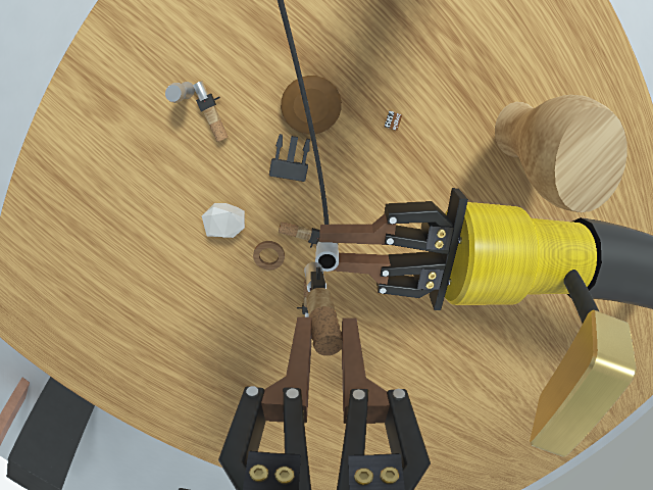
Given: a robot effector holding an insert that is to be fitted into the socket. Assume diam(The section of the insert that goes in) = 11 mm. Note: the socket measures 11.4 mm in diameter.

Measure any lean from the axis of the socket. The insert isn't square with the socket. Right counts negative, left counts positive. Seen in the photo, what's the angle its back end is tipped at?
-8°

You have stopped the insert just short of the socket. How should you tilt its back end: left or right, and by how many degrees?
Left, 8°

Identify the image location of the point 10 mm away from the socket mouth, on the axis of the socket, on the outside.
(326, 270)

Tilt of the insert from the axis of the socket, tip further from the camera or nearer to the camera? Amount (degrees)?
3° further

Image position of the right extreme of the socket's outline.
(335, 261)

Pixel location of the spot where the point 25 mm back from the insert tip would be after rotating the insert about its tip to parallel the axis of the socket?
(311, 294)

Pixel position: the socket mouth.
(327, 261)

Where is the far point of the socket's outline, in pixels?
(326, 268)

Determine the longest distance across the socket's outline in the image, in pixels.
18

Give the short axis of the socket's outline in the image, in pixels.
15

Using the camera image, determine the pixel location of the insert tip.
(313, 269)

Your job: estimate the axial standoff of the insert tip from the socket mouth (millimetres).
12.2

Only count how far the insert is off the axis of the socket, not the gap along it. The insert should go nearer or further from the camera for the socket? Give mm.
Further, 1.6 mm.

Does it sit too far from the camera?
No.

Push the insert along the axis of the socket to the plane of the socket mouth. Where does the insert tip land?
(314, 258)

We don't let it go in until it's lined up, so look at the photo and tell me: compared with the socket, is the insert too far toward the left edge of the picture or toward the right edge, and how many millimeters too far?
Toward the left edge, 8.3 mm
